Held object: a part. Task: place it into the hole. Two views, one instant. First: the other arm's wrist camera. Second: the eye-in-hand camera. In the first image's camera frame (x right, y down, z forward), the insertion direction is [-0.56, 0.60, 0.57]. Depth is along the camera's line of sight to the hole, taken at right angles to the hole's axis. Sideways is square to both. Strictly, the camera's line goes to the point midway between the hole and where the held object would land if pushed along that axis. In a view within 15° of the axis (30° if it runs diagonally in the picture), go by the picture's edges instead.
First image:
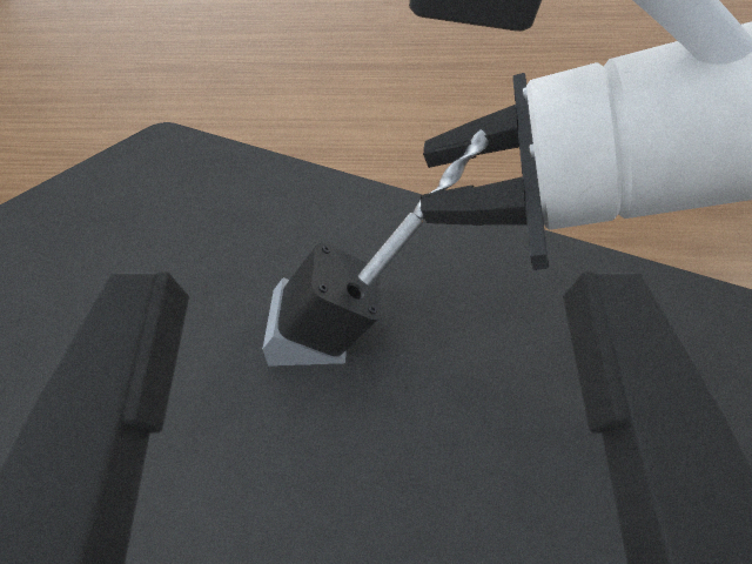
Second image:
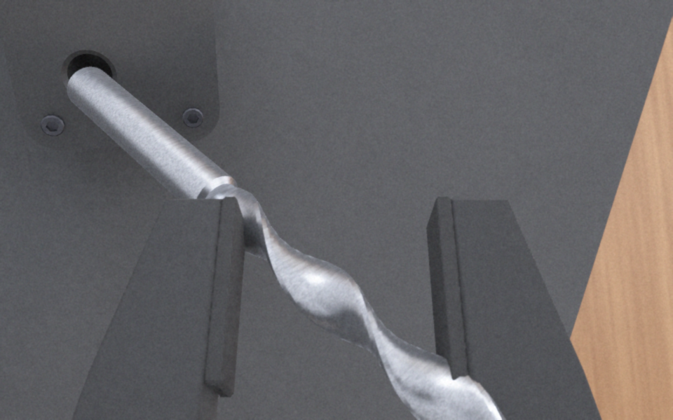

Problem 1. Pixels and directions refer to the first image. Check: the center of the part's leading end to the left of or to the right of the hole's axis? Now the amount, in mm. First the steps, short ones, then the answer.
Leading end at (362, 282), hole at (355, 291)
Gap along the axis ≈ 6.4 mm
Pushed straight in, it lands at (355, 290)
Its miss has a component of 0.2 px left
Scale that way ≈ 2.13 px/mm
Offset = 0.2 / 2.13 = 0.1 mm
So: left, 0.1 mm
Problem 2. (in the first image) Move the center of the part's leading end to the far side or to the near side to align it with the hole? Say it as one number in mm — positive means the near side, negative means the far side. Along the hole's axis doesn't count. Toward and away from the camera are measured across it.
0.0
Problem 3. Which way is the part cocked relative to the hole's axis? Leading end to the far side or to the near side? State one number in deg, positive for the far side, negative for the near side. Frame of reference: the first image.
-34
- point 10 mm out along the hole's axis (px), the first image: (367, 278)
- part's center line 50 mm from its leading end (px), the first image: (432, 199)
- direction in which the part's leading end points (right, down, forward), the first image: [-0.64, 0.77, 0.02]
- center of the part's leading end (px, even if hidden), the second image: (86, 85)
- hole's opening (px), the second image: (89, 76)
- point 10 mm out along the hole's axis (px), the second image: (83, 91)
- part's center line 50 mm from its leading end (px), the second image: (265, 241)
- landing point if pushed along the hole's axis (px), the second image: (90, 75)
